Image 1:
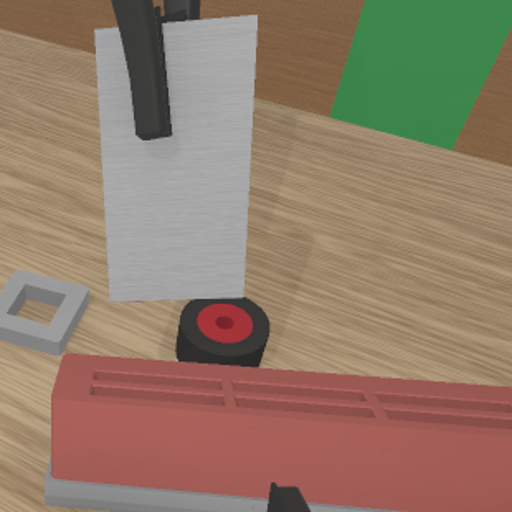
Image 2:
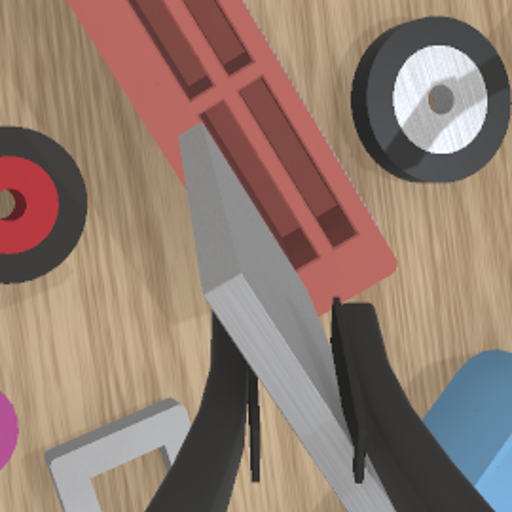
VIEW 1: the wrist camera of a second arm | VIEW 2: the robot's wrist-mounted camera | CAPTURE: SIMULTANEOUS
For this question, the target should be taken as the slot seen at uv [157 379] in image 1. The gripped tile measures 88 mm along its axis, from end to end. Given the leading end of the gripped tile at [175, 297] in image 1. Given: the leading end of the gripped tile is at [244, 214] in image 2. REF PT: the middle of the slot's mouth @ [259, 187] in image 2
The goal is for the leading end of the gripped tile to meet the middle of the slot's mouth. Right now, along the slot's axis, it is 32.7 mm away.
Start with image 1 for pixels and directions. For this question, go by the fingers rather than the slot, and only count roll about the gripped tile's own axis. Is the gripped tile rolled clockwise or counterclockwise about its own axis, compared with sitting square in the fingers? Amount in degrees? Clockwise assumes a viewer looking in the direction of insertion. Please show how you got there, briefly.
Across its tip, its midline runs from [110, 299] to [242, 294]
Square in the fingers, that would run from [121, 287] to [236, 307]
So it's rolled about 31° counterclockwise
Answer: 31° counterclockwise
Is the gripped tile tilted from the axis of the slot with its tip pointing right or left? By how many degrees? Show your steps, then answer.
Tip at [175, 297]
50 mm back along its center line: [175, 155]
If it were straight, that would be at [191, 155]
The difference has a component of 16.6 px left
At about 3.03 px/mm, that's 16.6 / 3.03 = 5.5 mm
Its tail end leans asin(5.5 / 50) = 6° that way, so its tip points right
Answer: 6° right
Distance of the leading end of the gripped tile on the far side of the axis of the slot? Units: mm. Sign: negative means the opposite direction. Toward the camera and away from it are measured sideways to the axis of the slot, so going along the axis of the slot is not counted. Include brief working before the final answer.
Image 1: tip at [175, 297], slot at [157, 379]
Image 2: tip at [244, 214], slot at [259, 187]
Let g be the gap along the axis, d the offset away from image 1's camera, and s the offset to the right in image 1
s ≈ 3.3 mm
In image 1 it looks 31.1 mm out along the axis: 0.88 g + 0.48 d = 31.1
In image 2 it looks -5.4 mm across the axis (right is positive): -0.99 d - 0.15 s = -5.4
Solving: g = 32.6 mm, d = 5.0 mm
Answer: 5.0
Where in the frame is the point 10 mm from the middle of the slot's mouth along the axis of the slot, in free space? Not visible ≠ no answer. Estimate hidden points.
[160, 356]
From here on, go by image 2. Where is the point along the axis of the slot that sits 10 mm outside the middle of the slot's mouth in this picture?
[262, 195]
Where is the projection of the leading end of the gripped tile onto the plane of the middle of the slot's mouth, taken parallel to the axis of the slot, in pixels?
[237, 185]
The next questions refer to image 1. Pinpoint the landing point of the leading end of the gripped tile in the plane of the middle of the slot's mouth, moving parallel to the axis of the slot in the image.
[166, 374]
